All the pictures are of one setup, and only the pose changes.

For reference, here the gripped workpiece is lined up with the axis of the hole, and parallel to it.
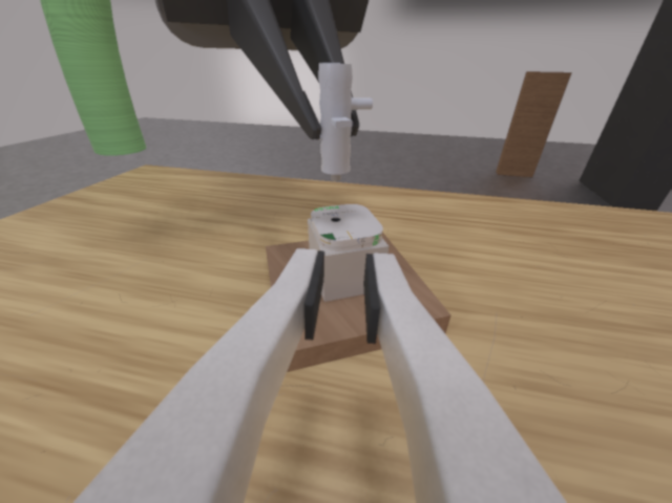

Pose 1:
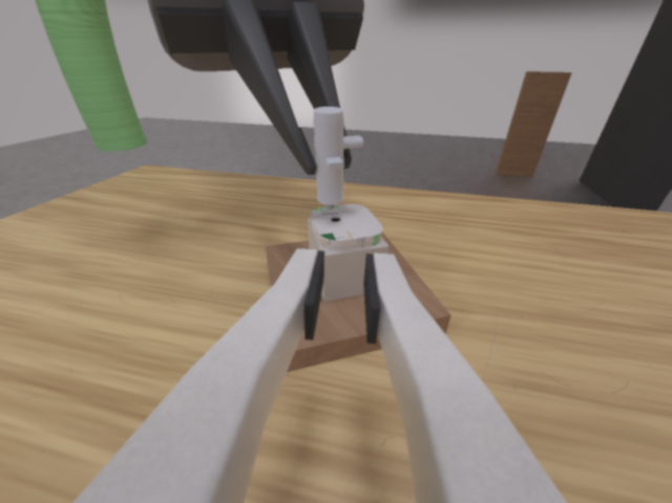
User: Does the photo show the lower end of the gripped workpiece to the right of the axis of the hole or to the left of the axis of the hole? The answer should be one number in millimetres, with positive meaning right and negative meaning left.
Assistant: -3
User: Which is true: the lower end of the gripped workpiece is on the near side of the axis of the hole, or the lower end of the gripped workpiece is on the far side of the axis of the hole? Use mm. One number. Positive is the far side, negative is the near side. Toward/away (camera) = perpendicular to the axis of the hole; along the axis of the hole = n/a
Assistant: 6
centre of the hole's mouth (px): [335, 219]

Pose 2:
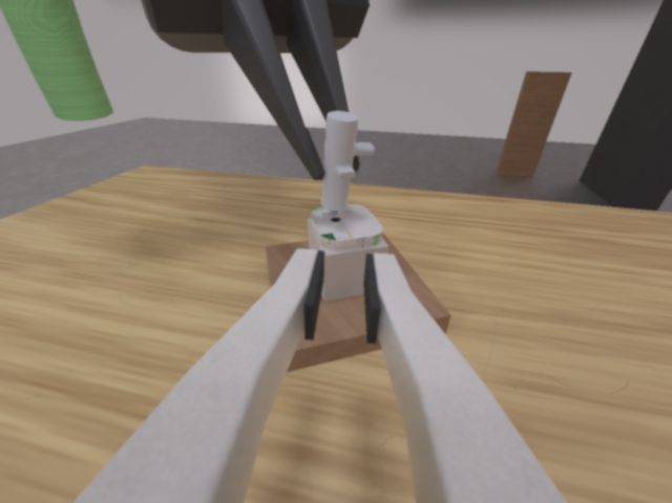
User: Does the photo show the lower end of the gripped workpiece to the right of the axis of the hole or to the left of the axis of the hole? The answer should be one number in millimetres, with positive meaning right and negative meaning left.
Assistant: -1
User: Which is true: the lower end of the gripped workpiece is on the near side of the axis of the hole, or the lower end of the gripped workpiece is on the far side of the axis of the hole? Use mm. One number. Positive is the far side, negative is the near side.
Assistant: 2
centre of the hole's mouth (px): [335, 219]

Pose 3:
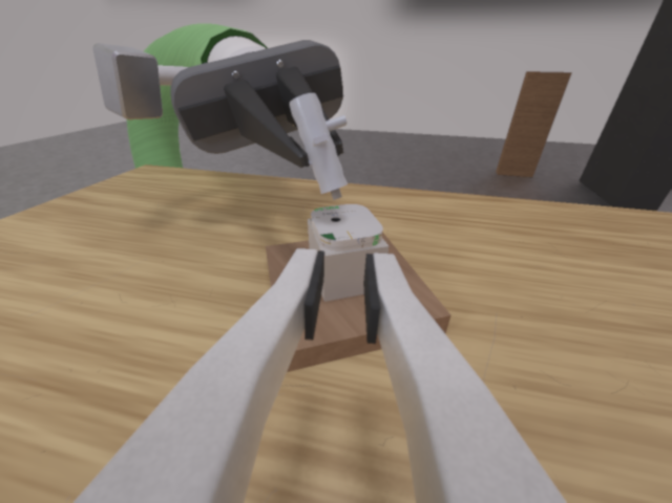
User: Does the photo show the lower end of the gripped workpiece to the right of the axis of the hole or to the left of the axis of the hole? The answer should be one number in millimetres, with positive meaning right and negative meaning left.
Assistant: 1
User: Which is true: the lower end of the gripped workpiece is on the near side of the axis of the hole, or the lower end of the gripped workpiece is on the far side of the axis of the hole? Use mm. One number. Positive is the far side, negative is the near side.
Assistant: -2
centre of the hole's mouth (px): [335, 219]
